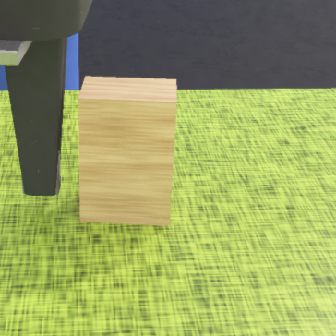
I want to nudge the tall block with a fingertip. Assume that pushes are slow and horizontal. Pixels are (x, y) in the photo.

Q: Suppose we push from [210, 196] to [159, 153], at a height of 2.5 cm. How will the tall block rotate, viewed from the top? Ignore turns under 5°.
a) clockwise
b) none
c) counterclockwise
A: c
